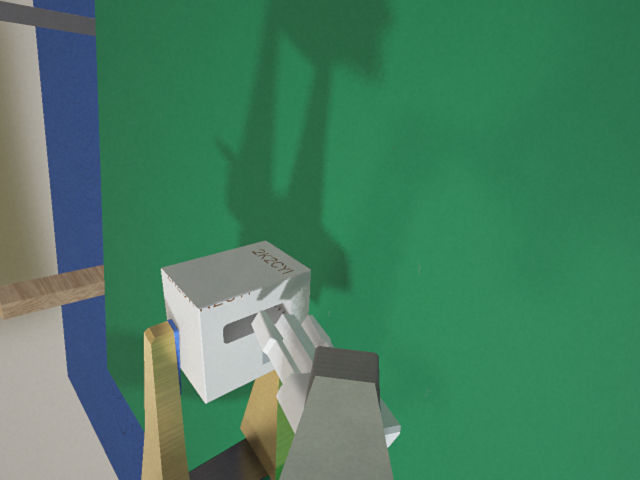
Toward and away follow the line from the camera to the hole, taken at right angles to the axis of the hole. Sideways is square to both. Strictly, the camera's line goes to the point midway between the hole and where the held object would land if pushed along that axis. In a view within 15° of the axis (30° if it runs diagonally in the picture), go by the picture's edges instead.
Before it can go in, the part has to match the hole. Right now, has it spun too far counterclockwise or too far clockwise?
clockwise
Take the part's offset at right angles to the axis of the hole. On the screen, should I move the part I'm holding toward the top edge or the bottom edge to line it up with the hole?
bottom
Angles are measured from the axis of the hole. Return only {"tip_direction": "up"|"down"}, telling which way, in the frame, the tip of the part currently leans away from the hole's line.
{"tip_direction": "up"}
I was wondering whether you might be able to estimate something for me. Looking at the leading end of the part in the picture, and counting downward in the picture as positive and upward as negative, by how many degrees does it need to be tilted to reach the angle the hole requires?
+14°
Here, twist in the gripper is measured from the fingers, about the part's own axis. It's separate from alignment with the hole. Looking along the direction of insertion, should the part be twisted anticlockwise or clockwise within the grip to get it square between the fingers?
anticlockwise
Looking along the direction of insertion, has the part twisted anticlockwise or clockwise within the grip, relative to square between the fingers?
clockwise
